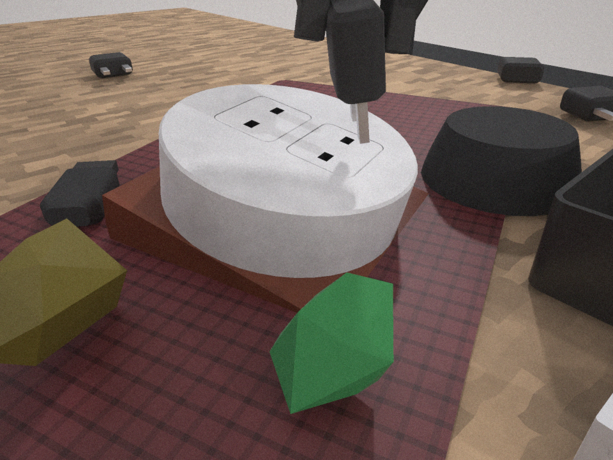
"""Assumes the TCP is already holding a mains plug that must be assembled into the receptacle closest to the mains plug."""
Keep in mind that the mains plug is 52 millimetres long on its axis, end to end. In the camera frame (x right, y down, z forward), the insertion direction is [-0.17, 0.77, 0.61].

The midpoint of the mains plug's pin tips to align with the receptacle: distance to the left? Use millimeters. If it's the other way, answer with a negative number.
7.9

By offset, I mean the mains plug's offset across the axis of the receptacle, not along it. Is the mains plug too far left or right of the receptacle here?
right

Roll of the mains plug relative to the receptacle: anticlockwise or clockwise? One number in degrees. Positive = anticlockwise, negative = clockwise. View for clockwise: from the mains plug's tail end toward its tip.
34

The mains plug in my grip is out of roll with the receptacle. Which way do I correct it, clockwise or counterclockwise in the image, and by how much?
Clockwise, by 34°.

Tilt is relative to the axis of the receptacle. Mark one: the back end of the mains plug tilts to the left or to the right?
left

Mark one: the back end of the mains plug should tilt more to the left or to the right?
right

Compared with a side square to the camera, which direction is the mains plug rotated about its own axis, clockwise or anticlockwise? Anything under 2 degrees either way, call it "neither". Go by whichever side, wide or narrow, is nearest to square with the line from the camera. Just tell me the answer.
anticlockwise

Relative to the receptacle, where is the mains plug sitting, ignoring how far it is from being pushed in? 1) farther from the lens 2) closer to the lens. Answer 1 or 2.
2

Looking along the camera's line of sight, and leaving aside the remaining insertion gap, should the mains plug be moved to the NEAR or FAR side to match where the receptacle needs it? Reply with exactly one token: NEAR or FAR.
FAR

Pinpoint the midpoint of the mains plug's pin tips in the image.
(359, 129)

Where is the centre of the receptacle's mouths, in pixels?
(336, 148)

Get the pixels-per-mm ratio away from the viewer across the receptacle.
1.0

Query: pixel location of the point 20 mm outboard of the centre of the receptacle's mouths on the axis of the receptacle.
(346, 107)

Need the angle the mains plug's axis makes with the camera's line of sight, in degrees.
64

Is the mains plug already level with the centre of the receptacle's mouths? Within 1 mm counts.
no

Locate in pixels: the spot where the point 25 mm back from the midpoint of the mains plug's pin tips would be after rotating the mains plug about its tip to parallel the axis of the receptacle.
(374, 73)

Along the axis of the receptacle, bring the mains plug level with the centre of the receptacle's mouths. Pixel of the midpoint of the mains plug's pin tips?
(352, 156)

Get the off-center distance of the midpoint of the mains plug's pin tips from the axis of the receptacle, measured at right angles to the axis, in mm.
9.1
